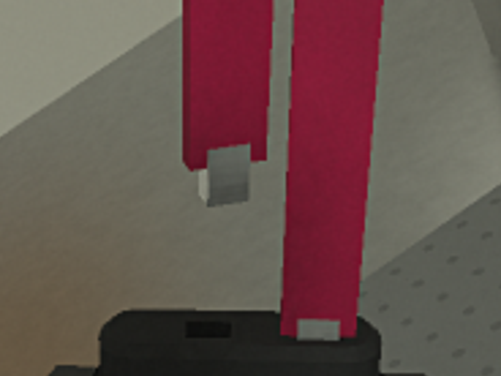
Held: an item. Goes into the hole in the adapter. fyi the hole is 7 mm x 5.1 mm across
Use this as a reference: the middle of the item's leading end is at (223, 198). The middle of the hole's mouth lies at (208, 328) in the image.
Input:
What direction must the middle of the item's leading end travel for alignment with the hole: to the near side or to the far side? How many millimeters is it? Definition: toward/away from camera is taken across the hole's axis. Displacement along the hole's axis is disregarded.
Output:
0.6 mm to the far side
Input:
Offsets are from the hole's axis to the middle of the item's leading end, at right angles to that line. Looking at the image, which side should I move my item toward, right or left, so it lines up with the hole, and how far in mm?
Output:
Left, 2.1 mm
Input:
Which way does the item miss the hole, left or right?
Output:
right
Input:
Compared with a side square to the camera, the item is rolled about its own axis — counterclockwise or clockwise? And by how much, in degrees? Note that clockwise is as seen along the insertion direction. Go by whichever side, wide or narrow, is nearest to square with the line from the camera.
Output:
Can't tell exactly from this view: somewhere between 9 deg counterclockwise and 40 deg counterclockwise. A closer look or another angle would help.
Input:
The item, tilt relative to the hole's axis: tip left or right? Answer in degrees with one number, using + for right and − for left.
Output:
-1
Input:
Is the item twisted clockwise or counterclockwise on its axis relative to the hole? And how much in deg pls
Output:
Can't tell exactly from this view: somewhere between 6 deg clockwise and 24 deg counterclockwise. A closer look or another angle would help.
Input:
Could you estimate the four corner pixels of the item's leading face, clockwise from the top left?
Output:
(198, 194), (238, 188), (248, 201), (207, 207)
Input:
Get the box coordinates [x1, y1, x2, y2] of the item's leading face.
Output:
[198, 188, 248, 207]
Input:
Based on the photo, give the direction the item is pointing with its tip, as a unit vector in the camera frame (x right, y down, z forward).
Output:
[0.04, 0.81, 0.58]
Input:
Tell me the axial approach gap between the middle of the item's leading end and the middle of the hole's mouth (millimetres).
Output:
22.5
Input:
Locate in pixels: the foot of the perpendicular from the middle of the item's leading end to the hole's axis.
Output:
(209, 196)
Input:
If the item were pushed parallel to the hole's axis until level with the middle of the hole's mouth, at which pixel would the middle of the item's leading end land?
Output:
(221, 330)
